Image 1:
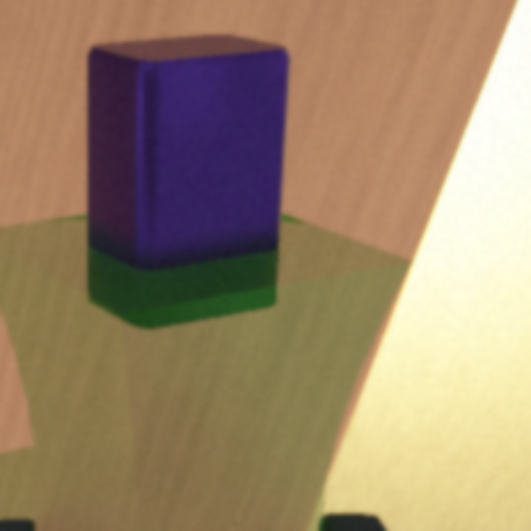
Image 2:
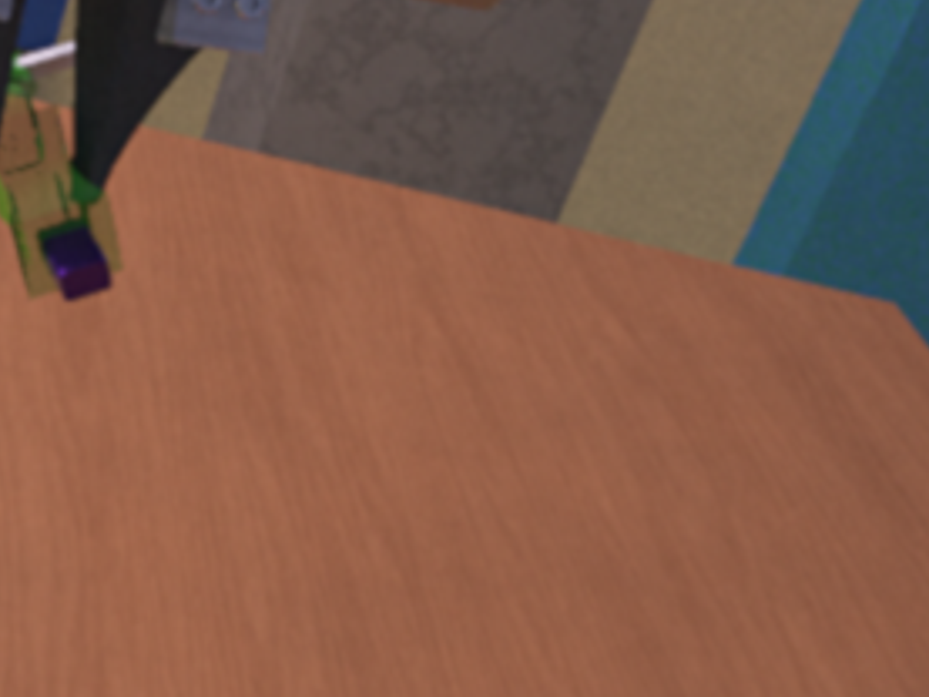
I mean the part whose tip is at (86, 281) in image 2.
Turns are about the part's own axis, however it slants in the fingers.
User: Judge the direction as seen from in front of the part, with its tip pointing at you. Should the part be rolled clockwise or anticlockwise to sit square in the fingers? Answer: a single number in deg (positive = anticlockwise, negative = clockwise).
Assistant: -27
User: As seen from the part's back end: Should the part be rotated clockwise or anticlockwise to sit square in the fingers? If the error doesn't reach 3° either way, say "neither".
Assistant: anticlockwise
